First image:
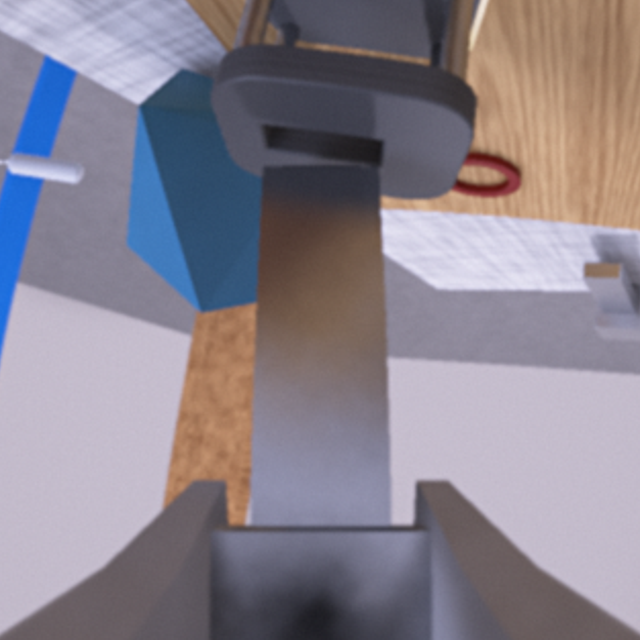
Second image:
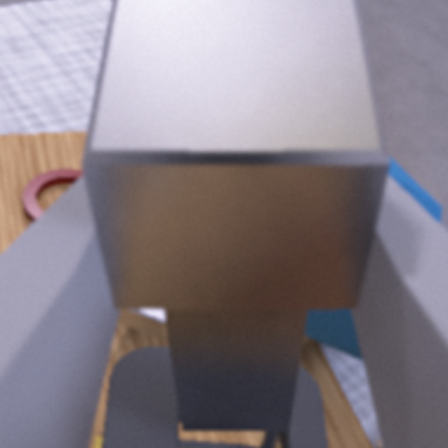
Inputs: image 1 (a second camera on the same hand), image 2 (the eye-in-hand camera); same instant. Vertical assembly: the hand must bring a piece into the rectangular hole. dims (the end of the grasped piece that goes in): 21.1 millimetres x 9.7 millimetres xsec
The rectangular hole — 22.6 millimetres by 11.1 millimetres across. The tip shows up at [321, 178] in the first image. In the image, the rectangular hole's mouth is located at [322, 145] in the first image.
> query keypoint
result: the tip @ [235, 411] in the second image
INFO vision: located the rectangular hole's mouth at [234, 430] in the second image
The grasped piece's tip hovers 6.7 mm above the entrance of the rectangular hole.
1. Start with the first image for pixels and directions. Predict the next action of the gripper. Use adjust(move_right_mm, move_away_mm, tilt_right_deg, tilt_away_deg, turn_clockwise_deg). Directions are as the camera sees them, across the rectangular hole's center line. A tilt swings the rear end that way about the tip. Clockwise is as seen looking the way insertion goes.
adjust(-0.8, -0.3, -8, 13, 0)
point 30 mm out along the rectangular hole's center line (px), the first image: [295, 294]
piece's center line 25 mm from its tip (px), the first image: [321, 296]
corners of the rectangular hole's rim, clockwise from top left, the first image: [261, 125], [383, 141], [379, 166], [267, 150]
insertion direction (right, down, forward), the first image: [0.16, -0.98, 0.08]
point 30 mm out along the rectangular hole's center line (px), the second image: [260, 341]
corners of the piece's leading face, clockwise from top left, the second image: [187, 393], [283, 393], [285, 429], [186, 429]
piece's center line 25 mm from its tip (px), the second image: [235, 356]
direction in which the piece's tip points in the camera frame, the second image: [0.00, 0.74, 0.67]
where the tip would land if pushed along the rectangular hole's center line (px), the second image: [230, 429]
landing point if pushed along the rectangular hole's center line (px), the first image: [326, 146]

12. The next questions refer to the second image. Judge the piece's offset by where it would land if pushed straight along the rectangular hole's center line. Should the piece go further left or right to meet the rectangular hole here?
right

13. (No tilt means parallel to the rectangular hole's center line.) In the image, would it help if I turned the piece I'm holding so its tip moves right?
No

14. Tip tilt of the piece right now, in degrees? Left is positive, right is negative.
-6°
